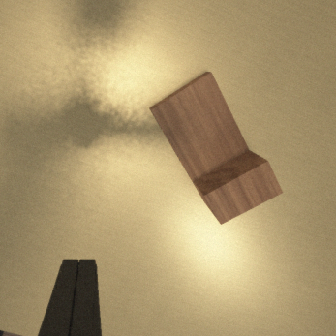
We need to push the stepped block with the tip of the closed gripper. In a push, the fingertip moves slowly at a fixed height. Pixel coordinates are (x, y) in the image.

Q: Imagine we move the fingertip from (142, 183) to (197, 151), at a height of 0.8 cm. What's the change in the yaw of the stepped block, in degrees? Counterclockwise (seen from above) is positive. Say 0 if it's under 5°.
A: -19
